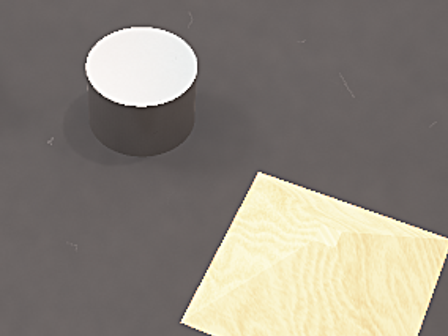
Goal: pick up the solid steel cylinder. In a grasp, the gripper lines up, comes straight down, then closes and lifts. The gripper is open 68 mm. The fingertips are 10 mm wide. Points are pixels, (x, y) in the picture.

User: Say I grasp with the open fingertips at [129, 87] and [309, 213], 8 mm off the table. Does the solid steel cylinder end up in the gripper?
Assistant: No.
